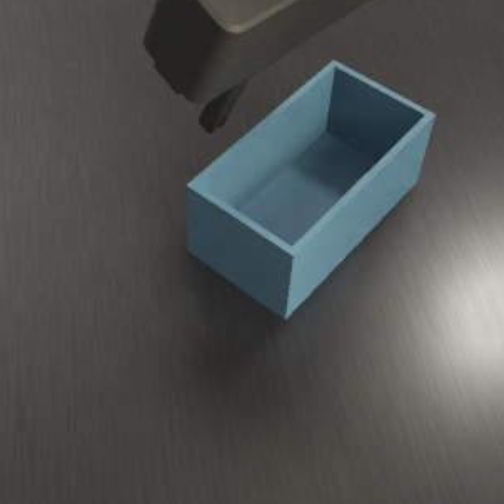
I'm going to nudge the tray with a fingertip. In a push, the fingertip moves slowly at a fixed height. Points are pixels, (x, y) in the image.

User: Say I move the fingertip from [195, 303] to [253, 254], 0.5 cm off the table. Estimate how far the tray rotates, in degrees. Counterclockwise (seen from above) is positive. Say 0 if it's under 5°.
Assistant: 0
